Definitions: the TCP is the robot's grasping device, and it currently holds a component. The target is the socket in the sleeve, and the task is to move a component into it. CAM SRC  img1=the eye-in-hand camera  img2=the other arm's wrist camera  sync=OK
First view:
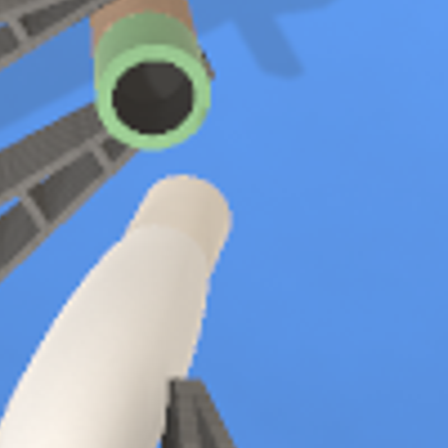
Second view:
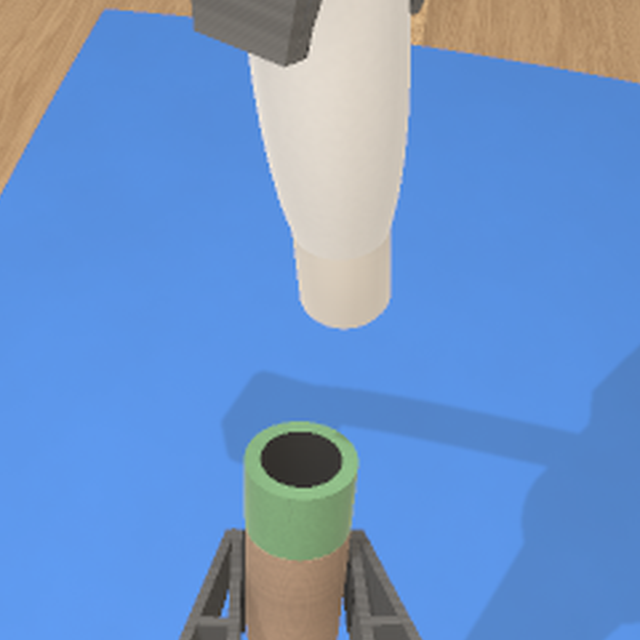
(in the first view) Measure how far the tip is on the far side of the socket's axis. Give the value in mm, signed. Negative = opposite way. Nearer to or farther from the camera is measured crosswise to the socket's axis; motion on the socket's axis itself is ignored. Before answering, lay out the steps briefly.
The first view: tip at [187, 213], socket at [153, 97]
The second view: tip at [345, 294], socket at [301, 458]
Let g be the gap along the axis, d the offset away from the first view's camera, and s the offset to the right in the first view
s ≈ 1.8 mm
In the first view it looks 14.6 mm out along the axis: 0.41 g + 0.91 d - 0.01 s = 14.6
In the second view it looks 20.0 mm out along the axis: 0.72 g - 0.2 d + 0.66 s = 20.0
Solving: g = 27.2 mm, d = 3.8 mm
Answer: 3.8
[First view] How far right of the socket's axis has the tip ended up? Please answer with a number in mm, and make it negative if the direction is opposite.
1.8
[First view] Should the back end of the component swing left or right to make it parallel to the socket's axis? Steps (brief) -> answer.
Tip at [187, 213]
30 mm back along its center line: [118, 353]
If it were straight, that would be at [212, 349]
The difference has a component of 94.3 px left
At about 9.69 px/mm, that's 94.3 / 9.69 = 9.7 mm
Its back end leans asin(9.7 / 30) = 19° that way, so its tip points right
Answer: right
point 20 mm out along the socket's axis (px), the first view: [164, 161]
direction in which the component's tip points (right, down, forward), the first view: [0.29, -0.31, 0.91]
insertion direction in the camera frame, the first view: [-0.04, -0.28, 0.96]
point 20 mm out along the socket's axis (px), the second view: [307, 343]
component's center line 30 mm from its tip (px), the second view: [332, 95]
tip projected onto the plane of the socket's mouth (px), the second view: [332, 457]
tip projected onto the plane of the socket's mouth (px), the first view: [170, 121]
